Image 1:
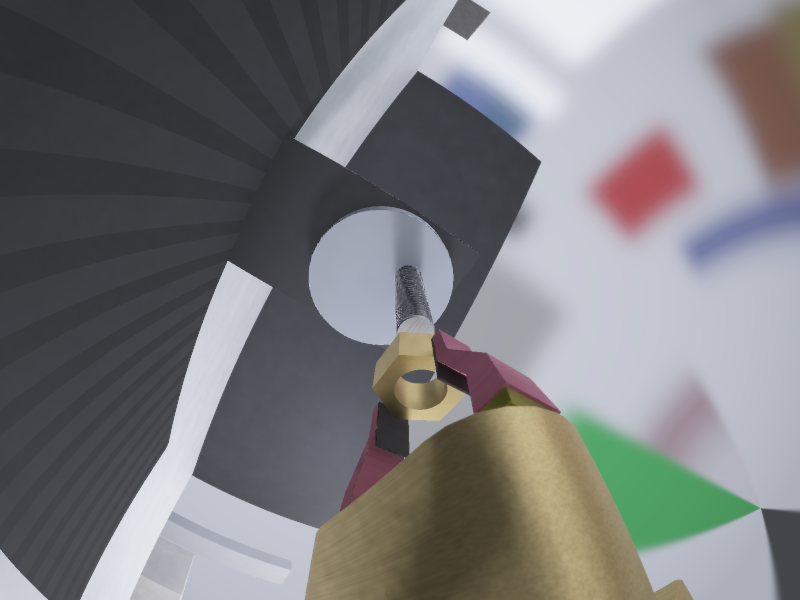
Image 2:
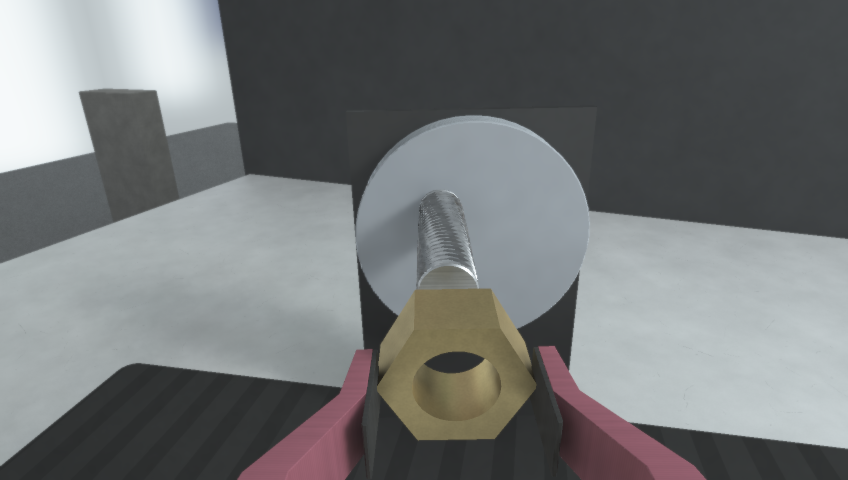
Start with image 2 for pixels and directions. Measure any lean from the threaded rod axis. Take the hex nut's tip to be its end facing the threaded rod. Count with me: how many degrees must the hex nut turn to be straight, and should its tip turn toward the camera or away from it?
2.8 degrees, away from the camera.
